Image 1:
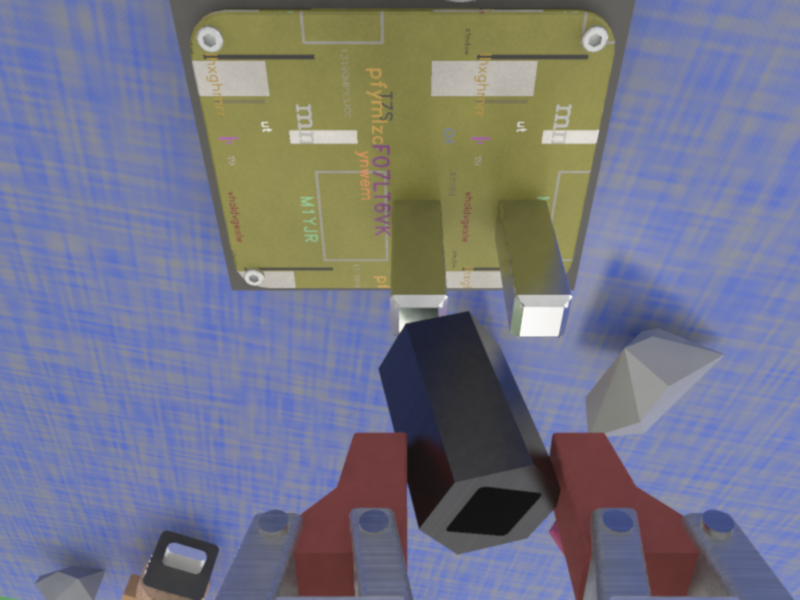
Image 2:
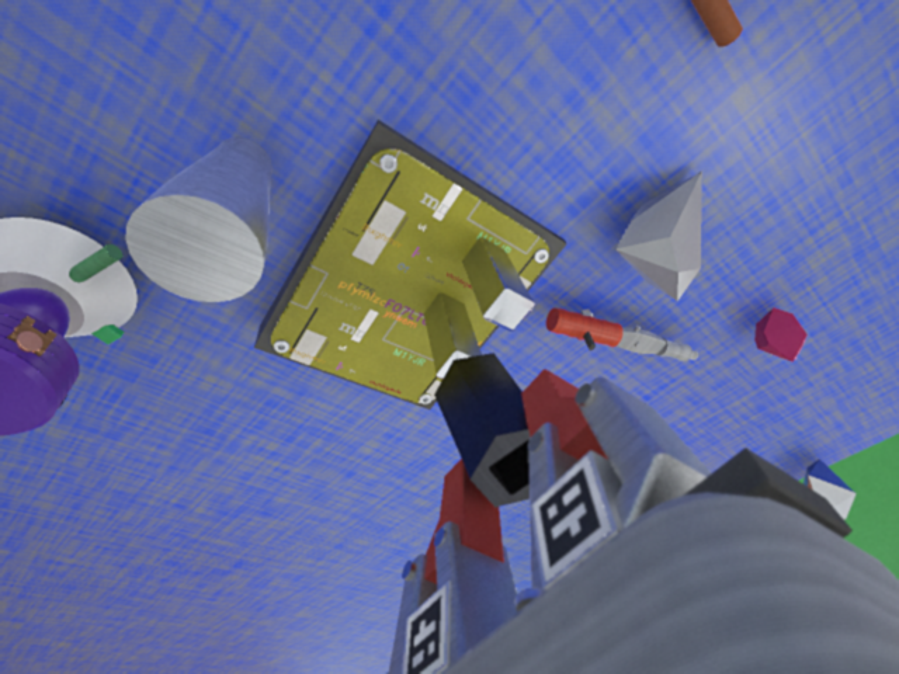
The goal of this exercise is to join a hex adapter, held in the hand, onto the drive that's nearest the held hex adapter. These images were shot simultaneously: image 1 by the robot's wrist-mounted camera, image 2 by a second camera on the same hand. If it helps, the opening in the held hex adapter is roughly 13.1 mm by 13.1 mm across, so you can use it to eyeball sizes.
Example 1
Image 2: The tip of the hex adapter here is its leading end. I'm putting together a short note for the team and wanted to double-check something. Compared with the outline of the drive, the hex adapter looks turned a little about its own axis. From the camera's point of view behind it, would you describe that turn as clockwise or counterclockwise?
Clockwise
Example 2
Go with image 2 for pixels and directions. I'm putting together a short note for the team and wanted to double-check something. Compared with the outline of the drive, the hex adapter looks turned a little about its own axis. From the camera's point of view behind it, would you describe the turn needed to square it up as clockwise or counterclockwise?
Counterclockwise
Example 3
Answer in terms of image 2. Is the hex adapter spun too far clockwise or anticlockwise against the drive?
clockwise
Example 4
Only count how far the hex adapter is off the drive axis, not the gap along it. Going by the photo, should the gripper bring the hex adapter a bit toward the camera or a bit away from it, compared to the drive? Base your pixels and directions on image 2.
A bit away from the camera, 3.2 mm.
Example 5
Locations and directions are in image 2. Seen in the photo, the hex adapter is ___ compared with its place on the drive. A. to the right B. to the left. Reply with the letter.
A
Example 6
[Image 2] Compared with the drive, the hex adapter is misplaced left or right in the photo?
Right
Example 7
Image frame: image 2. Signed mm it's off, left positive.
-2.6 mm
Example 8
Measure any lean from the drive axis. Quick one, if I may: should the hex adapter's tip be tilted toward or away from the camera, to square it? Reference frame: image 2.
Toward
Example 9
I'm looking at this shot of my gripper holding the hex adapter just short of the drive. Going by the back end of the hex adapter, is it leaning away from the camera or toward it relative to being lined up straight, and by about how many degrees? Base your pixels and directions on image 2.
Toward the camera, 9°
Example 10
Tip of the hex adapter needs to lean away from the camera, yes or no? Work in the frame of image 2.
No
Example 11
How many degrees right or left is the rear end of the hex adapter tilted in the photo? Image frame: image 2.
8° right.
